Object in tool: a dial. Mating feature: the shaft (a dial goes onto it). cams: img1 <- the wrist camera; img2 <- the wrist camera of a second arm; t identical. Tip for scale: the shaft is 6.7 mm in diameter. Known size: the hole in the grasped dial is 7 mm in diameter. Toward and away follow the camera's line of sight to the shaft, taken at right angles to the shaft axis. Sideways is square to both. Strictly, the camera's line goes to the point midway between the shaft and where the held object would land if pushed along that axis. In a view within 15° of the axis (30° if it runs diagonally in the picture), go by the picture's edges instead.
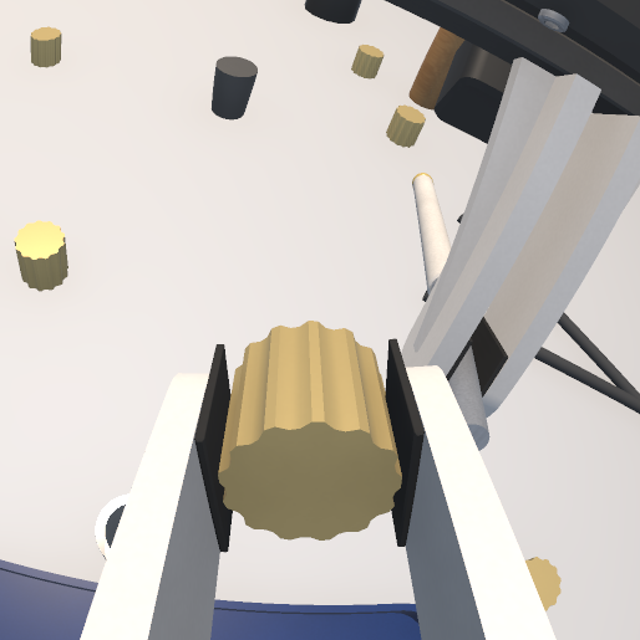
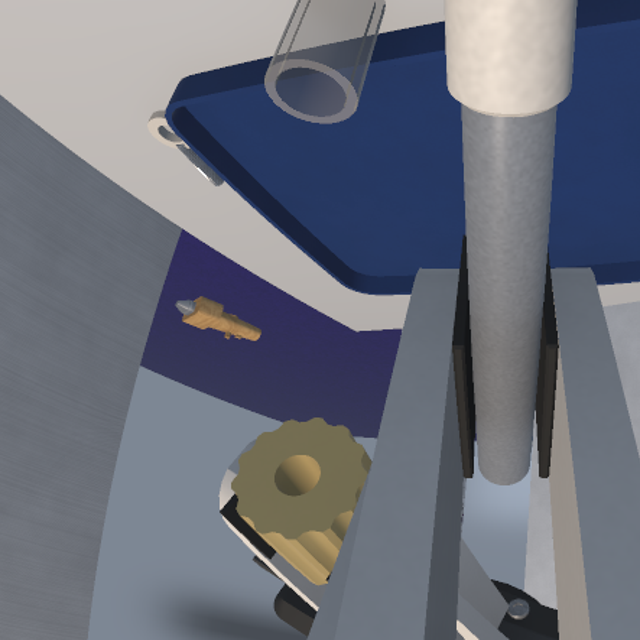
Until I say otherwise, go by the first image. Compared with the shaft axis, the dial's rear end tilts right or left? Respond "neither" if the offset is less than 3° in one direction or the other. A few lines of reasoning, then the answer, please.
Leading end at (308,383)
10 mm back along its center line: (309,431)
If it were straight, that would be at (296,430)
The difference has a component of 13.2 px right
At about 7.95 px/mm, that's 13.2 / 7.95 = 1.7 mm
Its rear end leans asin(1.7 / 10) = 10° that way, so its leading end points left
Answer: Right

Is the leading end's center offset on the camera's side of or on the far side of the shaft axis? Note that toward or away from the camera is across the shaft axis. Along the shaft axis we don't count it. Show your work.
The first image: leading end at (308,383), shaft at (469,439)
The second image: leading end at (297,475), shaft at (504,463)
Let g be the gap along the axis, d the offset away from the first image's camera, and s the offset to the right in the first image
s ≈ -24.2 mm
In the first image it looks -10.9 mm out along the axis: 0.69 g + 0.71 d + 0.14 s = -10.9
In the second image it looks 3.9 mm out along the axis: 0.45 g - 0.79 d + 0.41 s = 3.9
Solving: g = 4.5 mm, d = -14.9 mm
Answer: Camera's side
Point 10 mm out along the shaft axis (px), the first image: (475,484)
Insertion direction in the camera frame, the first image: [0.16, -0.36, 0.92]
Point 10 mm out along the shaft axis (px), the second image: (503,493)
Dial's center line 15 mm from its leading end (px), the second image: (334,521)
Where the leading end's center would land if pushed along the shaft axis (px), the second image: (288,460)
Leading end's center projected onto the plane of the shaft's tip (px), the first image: (312,365)
